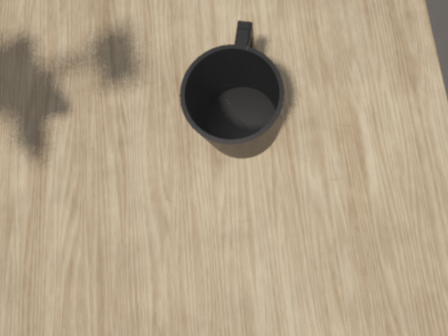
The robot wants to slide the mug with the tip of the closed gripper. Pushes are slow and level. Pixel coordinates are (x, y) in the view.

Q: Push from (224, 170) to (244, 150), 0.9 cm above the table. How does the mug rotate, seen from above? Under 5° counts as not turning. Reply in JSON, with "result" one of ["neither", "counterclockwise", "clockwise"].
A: {"result": "counterclockwise"}
